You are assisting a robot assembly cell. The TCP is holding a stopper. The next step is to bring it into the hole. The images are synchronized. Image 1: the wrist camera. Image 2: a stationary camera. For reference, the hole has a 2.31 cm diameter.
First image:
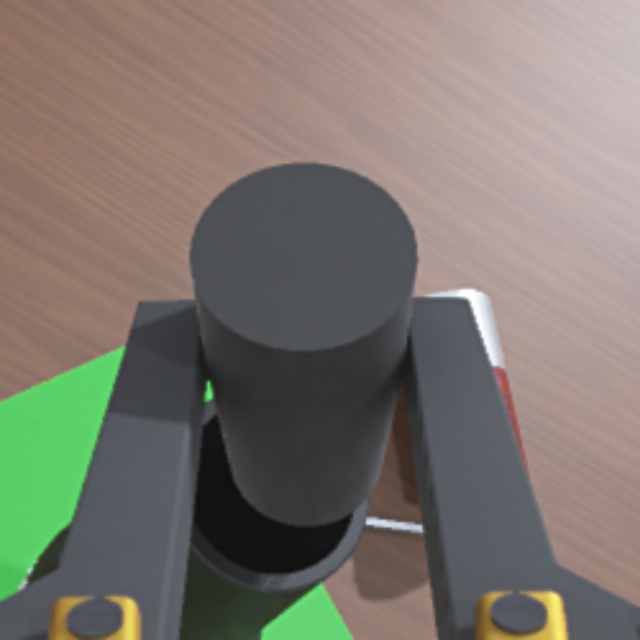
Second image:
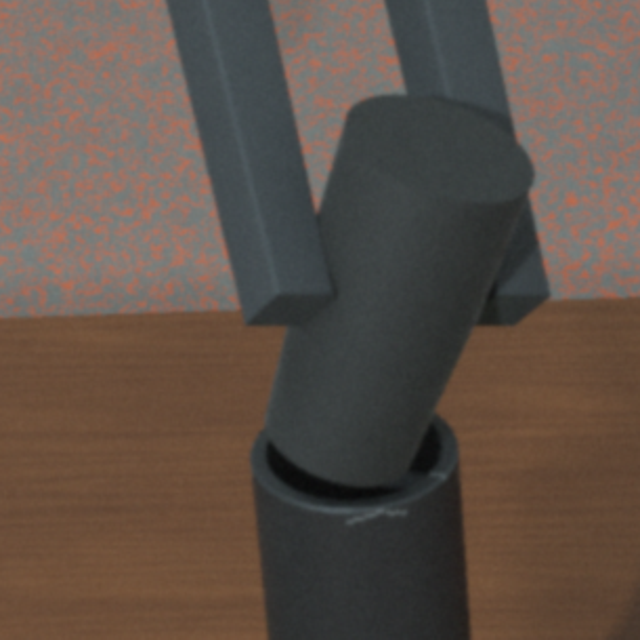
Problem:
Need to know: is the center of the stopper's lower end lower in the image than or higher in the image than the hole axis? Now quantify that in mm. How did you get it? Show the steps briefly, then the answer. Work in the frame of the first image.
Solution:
Leading end at (306, 454), hole at (271, 484)
Gap along the axis ≈ 4.5 mm
Pushed straight in, it lands at (295, 465)
Its miss has a component of 21.1 px up in the image
Scale that way ≈ 7.54 px/mm
Offset = 21.1 / 7.54 = 2.8 mm
=> Higher, 2.8 mm

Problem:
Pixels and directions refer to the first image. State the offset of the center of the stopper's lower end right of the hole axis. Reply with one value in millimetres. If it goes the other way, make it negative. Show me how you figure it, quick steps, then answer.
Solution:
Leading end at (306, 454), hole at (271, 484)
Gap along the axis ≈ 4.5 mm
Pushed straight in, it lands at (295, 465)
Its miss has a component of 24.3 px right
Scale that way ≈ 7.4 px/mm
Offset = 24.3 / 7.4 = 3.3 mm
=> 3.3

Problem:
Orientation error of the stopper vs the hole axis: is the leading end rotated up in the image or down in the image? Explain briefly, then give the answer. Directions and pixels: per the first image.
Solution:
Leading end at (306, 454)
30 mm back along its center line: (304, 328)
If it were straight, that would be at (388, 370)
The difference has a component of 38.0 px up in the image
At about 8.3 px/mm, that's 38.0 / 8.3 = 4.6 mm
Its rear end leans asin(4.6 / 30) = 9° that way, so its leading end points down in the image
=> Down

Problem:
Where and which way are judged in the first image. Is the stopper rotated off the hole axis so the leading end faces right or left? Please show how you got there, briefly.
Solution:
Leading end at (306, 454)
30 mm back along its center line: (304, 328)
If it were straight, that would be at (388, 370)
The difference has a component of 78.5 px left
At about 8.46 px/mm, that's 78.5 / 8.46 = 9.3 mm
Its rear end leans asin(9.3 / 30) = 18° that way, so its leading end points right
=> Right

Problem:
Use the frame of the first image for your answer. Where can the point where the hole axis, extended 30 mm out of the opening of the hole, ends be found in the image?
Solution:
(348, 404)

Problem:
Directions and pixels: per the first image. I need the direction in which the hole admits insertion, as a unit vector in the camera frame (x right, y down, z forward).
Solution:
[-0.31, 0.51, 0.81]

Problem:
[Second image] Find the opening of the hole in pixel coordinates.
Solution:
(353, 449)

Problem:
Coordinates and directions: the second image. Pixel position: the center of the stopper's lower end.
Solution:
(337, 438)

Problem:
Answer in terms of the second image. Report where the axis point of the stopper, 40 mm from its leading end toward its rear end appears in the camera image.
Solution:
(427, 181)

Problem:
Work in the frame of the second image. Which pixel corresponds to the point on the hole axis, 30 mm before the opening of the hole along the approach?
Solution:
(337, 252)

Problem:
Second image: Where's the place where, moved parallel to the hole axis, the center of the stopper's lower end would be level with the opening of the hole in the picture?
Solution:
(339, 466)

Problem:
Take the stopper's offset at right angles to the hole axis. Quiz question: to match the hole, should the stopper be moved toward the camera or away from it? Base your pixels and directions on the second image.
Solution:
Away from it

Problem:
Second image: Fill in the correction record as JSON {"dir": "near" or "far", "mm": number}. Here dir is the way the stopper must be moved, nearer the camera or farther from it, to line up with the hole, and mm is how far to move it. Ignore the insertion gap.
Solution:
{"dir": "far", "mm": 3.8}

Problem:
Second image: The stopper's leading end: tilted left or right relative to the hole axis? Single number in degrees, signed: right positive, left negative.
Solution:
-20
